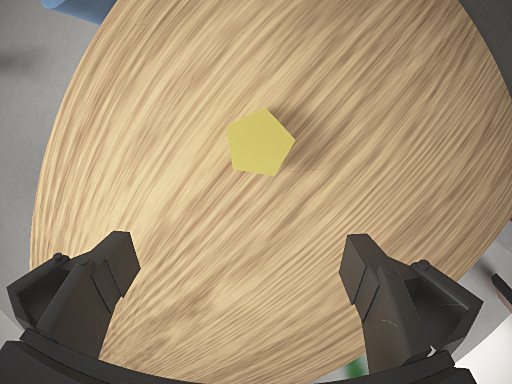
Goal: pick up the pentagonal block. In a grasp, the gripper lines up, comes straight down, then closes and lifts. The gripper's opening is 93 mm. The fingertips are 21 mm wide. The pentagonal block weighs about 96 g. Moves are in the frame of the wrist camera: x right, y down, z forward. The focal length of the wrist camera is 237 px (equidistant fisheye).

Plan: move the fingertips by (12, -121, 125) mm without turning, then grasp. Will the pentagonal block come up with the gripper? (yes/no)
no
